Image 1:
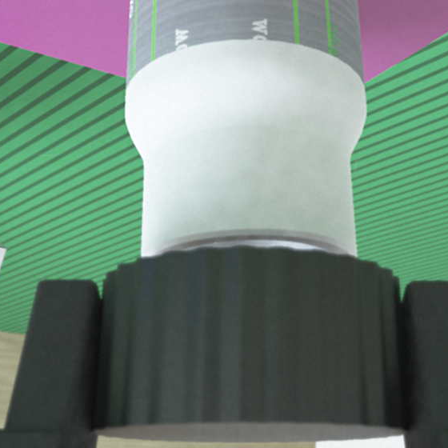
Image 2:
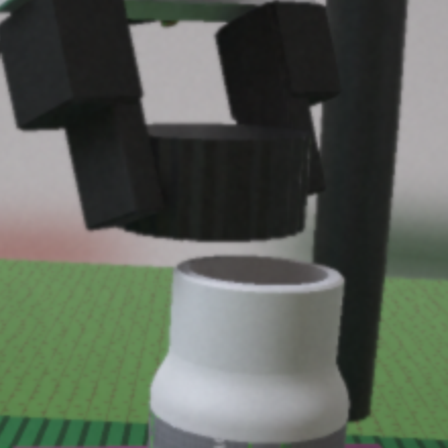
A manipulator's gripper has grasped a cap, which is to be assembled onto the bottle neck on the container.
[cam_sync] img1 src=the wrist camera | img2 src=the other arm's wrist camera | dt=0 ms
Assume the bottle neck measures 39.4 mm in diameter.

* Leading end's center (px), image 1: (252, 287)
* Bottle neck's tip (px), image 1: (249, 266)
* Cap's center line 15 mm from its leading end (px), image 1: (251, 385)
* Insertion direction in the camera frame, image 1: [-0.03, -0.92, 0.39]
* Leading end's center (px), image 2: (208, 224)
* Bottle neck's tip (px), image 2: (258, 270)
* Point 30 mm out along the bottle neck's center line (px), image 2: (268, 137)
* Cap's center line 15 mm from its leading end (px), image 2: (210, 161)
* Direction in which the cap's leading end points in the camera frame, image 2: [-0.02, 0.94, 0.33]
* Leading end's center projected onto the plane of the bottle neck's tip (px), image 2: (206, 258)
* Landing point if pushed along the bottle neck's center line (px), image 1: (250, 237)
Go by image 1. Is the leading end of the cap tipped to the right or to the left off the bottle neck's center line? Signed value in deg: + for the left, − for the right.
-2
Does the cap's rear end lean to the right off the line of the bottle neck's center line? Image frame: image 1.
No
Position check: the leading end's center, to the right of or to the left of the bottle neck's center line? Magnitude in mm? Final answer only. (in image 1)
0 mm
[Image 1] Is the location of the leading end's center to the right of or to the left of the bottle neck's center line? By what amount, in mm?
0 mm
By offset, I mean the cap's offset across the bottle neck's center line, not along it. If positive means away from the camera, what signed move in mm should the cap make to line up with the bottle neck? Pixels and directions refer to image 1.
+17 mm
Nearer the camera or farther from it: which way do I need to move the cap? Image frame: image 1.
Farther from it.
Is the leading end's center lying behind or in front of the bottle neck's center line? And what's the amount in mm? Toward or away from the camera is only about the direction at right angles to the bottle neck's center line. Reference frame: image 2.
Behind, 12 mm
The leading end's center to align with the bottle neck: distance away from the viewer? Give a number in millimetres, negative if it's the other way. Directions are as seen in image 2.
-12
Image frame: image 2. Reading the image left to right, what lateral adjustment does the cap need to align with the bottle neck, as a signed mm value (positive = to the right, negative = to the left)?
+12 mm
